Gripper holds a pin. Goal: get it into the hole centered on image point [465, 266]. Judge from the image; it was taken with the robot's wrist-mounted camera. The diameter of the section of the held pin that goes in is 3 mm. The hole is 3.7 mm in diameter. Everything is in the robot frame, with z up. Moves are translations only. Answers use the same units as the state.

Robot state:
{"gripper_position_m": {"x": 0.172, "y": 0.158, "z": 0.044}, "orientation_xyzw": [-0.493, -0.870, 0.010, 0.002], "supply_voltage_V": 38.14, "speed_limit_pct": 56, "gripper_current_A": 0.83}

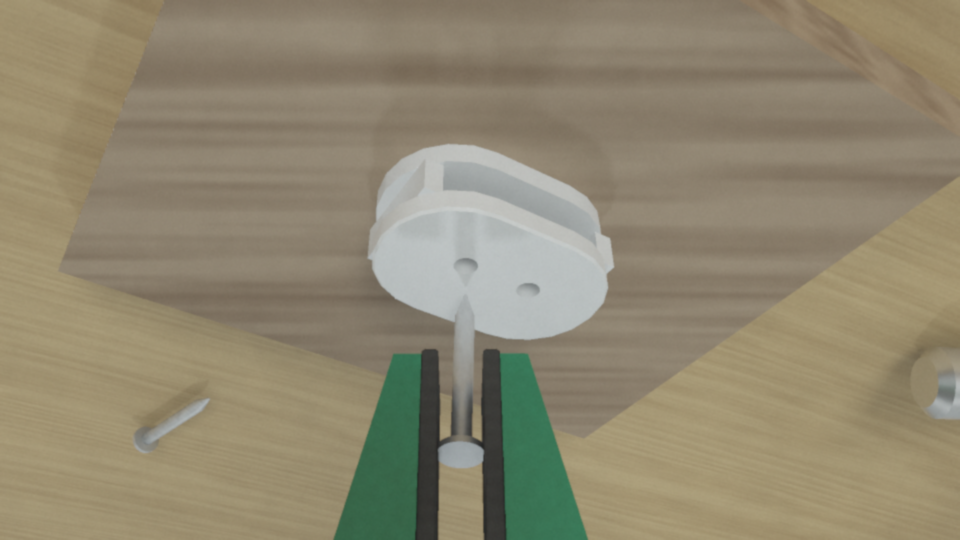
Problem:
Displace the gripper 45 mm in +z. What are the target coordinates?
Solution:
{"x": 0.172, "y": 0.158, "z": 0.089}
